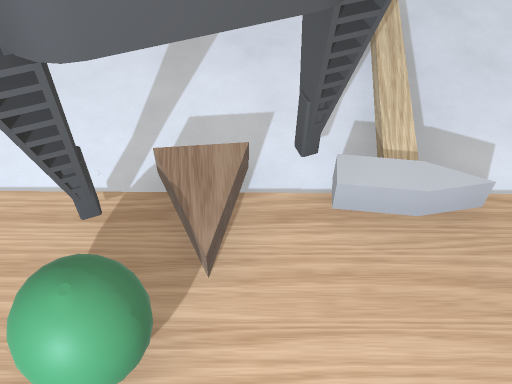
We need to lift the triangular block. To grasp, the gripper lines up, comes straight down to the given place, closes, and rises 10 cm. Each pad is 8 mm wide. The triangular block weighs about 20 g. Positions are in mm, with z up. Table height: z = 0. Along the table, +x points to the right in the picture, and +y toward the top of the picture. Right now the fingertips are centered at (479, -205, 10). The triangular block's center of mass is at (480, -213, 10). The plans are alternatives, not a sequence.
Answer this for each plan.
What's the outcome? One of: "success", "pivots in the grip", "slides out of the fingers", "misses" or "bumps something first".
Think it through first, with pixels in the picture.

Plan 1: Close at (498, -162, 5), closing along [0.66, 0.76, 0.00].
Open fingertips: (173, 179) and (298, 82)
Their height above the table: 5 mm
Way in: a finger hits the triangular block at (162, 158).
Answer: bumps something first

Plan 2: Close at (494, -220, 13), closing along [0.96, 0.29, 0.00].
Open fingertips: (122, 221) and (330, 174)
Their height above the table: 13 mm
Way in: a finger hits the hammer at (338, 172).
Answer: bumps something first
